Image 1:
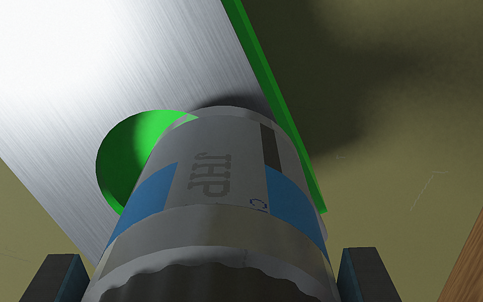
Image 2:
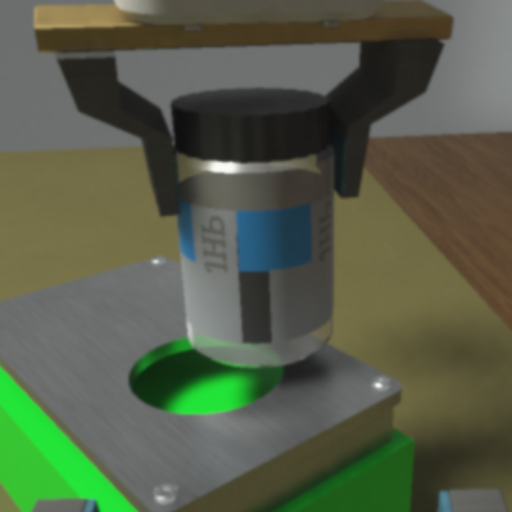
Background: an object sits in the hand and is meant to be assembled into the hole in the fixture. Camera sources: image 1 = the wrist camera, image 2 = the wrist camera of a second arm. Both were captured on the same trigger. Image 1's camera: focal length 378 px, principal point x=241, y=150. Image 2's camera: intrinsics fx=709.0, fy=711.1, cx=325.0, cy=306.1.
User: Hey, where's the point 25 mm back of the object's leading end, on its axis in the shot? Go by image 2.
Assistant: x=258, y=260
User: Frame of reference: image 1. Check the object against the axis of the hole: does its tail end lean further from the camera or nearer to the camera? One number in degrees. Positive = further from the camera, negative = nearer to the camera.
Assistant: 0
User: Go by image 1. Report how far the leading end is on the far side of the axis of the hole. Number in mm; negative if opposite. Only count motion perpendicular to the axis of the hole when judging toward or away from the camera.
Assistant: -9.4
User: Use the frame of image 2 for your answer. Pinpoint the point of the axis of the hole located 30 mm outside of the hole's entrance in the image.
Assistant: x=199, y=280
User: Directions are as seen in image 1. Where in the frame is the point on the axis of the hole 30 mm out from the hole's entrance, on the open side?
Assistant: x=149, y=238
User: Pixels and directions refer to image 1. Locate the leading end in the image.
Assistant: x=225, y=174
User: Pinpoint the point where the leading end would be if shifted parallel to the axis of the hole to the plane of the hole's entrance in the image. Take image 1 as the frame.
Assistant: x=225, y=163
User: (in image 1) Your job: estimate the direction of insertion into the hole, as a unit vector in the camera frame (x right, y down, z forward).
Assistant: [0.00, -0.45, 0.89]
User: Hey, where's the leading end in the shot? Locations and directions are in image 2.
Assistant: x=261, y=334
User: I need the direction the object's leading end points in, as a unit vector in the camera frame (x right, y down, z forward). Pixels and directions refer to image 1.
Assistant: [0.00, -0.45, 0.89]
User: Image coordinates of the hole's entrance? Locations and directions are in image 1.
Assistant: x=169, y=177
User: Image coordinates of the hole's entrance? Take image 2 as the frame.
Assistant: x=207, y=370
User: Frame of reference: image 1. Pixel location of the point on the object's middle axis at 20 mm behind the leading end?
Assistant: x=222, y=214
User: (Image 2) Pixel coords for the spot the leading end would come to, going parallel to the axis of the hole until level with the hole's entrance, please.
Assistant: x=262, y=353
